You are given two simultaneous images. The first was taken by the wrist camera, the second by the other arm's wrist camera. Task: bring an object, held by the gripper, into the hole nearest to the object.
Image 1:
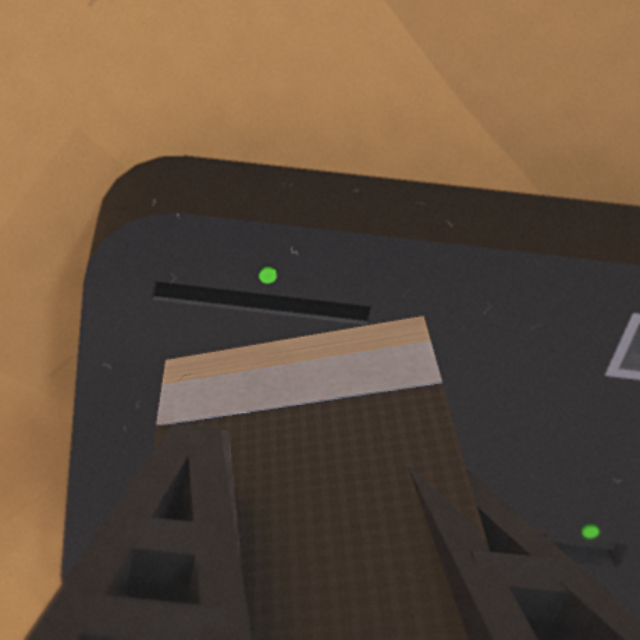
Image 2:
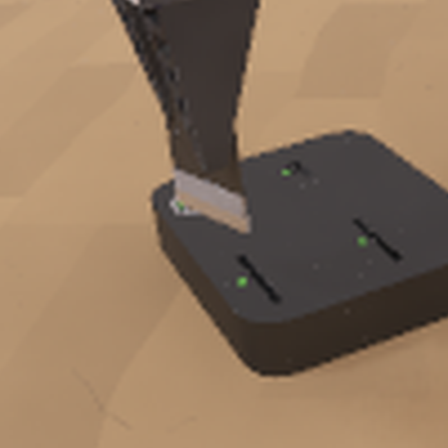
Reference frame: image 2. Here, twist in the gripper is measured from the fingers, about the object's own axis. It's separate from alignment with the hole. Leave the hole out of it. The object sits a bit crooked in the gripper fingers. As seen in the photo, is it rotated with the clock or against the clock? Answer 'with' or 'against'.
against

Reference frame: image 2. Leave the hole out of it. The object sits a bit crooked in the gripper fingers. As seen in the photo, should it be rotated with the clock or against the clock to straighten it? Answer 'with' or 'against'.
with

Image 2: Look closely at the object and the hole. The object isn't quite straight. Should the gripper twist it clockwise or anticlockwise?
clockwise

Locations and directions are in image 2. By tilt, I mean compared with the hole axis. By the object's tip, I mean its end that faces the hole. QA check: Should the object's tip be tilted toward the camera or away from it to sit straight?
The tip should be tilted 2.8° toward the camera.

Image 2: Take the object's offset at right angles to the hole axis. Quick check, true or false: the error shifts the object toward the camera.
True

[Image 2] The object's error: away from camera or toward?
Toward the camera.

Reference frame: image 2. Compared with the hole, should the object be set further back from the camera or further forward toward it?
Further back

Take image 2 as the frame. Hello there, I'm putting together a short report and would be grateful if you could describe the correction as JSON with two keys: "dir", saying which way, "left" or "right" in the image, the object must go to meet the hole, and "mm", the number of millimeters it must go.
{"dir": "right", "mm": 9}

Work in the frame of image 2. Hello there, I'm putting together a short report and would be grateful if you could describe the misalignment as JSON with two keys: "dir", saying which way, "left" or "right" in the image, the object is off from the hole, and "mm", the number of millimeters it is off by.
{"dir": "left", "mm": 9}

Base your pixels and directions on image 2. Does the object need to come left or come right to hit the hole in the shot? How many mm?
Right, 9 mm
